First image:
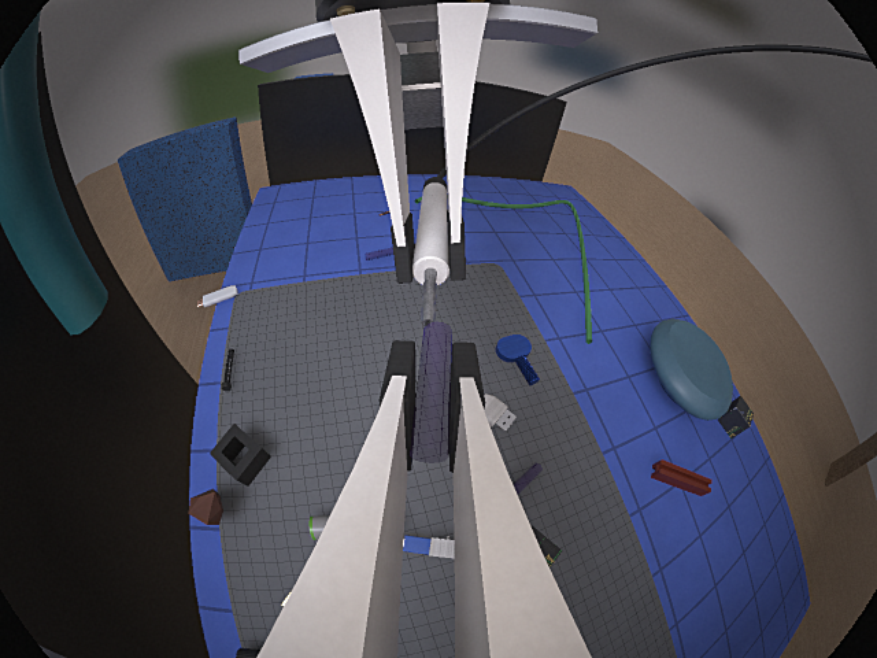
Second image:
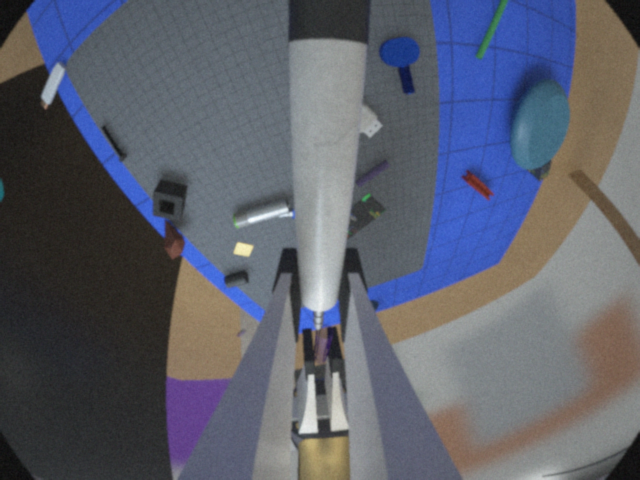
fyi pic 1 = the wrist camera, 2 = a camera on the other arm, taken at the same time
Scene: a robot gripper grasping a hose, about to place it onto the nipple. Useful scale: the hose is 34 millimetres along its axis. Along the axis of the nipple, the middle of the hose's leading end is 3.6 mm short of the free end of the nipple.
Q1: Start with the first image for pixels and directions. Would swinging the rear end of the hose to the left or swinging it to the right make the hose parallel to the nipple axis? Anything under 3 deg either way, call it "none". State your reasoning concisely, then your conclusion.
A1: Leading end at (438, 331)
30 mm back along its center line: (430, 438)
If it were straight, that would be at (436, 441)
The difference has a component of 6.2 px to the left
At about 5.09 px/mm, that's 6.2 / 5.09 = 1.2 mm
Its rear end leans asin(1.2 / 30) = 2° that way, so its leading end points to the right
=> none
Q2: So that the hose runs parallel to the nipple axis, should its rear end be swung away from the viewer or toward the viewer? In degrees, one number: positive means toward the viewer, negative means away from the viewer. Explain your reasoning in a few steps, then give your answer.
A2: Leading end at (438, 331)
30 mm back along its center line: (430, 438)
If it were straight, that would be at (436, 441)
The difference has a component of 2.3 px toward the viewer
At about 2.0 px/mm, that's 2.3 / 2.0 = 1.2 mm
Its rear end leans asin(1.2 / 30) = 2° that way, so its leading end points away from the viewer
=> -2
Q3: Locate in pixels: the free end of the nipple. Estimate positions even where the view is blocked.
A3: (428, 323)
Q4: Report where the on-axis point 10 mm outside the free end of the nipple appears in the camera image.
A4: (426, 352)
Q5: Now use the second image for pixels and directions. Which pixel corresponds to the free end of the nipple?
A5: (318, 325)
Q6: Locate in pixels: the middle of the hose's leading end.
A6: (324, 330)
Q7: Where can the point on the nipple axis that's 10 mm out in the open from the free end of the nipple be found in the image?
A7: (317, 335)
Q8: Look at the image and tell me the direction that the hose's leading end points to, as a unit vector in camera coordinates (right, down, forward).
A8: [0.06, -0.75, -0.66]
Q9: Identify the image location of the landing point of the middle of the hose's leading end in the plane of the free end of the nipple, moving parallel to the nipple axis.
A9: (325, 327)
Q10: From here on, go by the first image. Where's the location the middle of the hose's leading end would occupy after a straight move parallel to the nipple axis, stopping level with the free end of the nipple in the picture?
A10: (438, 321)
